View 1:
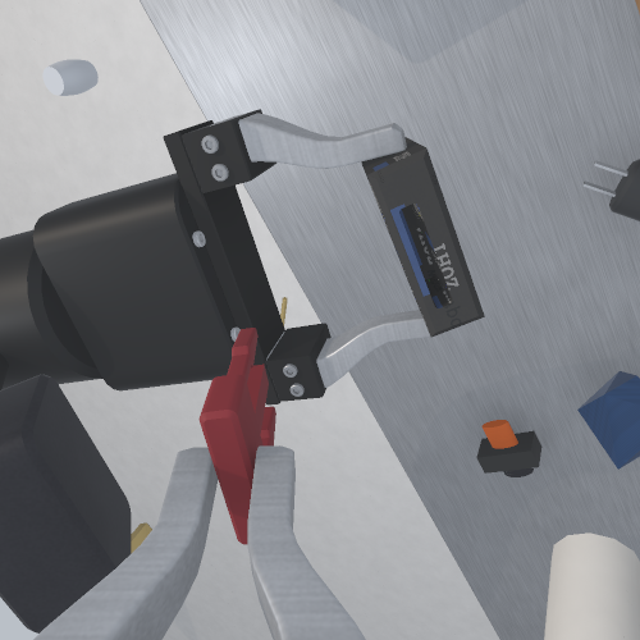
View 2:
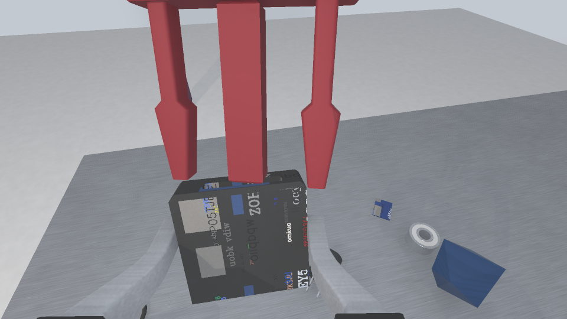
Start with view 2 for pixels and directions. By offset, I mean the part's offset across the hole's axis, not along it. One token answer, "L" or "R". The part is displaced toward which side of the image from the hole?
R

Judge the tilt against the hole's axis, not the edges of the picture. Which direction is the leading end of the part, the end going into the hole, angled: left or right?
left

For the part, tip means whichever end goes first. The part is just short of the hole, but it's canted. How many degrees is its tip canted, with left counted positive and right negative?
+3.8°

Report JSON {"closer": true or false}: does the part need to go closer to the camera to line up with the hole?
{"closer": false}

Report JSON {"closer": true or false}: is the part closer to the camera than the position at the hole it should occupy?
{"closer": true}

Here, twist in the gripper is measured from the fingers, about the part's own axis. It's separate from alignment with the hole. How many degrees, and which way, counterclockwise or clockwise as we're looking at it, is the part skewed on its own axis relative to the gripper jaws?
7.5 degrees counterclockwise

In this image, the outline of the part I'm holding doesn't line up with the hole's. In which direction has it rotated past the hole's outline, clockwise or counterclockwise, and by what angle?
Clockwise, 15.0°.

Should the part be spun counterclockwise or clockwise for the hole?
Counterclockwise

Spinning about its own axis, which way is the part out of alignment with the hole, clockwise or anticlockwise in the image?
It's out clockwise.
